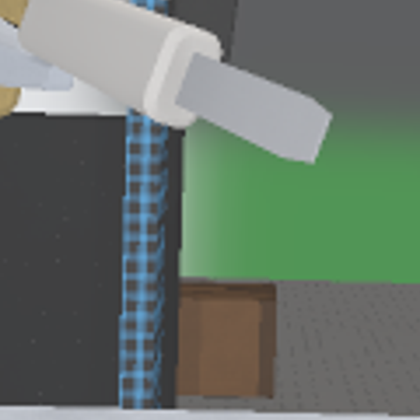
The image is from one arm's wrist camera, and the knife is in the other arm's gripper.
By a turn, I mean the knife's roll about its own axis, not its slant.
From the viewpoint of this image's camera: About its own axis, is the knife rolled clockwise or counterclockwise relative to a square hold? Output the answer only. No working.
Clockwise
